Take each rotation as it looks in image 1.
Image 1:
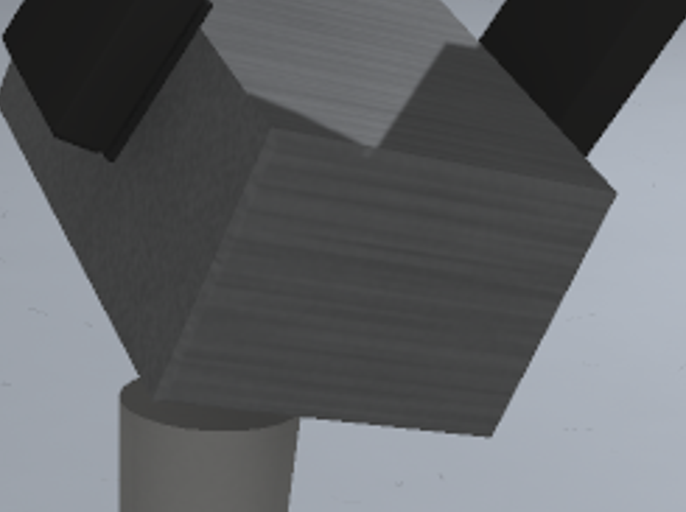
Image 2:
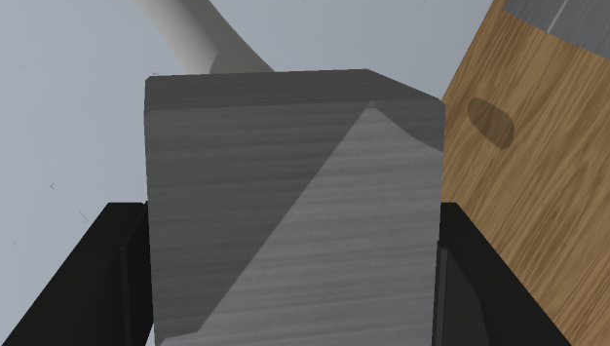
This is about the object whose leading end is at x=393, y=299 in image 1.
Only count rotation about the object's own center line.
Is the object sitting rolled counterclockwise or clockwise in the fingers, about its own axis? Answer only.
Counterclockwise
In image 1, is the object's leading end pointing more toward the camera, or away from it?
Toward
